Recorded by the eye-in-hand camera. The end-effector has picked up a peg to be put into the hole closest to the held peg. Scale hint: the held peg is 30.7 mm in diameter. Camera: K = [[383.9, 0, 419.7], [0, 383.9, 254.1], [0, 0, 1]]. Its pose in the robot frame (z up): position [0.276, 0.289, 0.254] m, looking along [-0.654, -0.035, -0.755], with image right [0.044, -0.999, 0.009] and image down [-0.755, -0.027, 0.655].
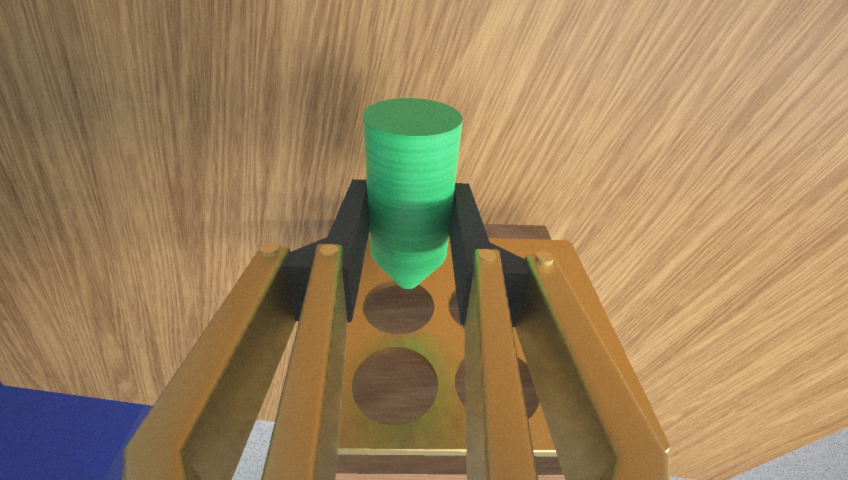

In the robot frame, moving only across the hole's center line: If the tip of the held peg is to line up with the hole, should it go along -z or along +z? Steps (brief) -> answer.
Move right ≈ -3.9 mm, along [0.00, -1.00, -0.01]
Move farther from the camera ≈ 6.1 mm, along [0.00, 0.01, -1.00]
z: -3.9 × -0.01 + 6.1 × -1.0 = -6.1 mm
So: -z

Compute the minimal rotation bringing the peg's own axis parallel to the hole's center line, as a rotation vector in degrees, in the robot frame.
[0, 0, 0]

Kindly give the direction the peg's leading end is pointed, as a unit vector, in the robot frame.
[-1.00, 0.00, 0.00]

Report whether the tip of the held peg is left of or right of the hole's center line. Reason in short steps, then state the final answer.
Leading end at (407, 281), hole at (398, 305)
Gap along the axis ≈ 22.4 mm
Pushed straight in, it lands at (406, 315)
Its miss has a component of 8.1 px right
Scale that way ≈ 2.09 px/mm
Offset = 8.1 / 2.09 = 3.9 mm
So: right

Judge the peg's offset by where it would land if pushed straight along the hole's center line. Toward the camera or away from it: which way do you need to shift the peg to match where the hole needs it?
Away

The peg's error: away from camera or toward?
Toward the camera.

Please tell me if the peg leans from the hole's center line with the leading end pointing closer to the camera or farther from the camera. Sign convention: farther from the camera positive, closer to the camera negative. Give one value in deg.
0
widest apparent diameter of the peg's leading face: 21 px
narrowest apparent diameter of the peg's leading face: 15 px
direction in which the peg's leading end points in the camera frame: [-0.04, 0.75, 0.65]
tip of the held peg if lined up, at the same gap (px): (399, 271)
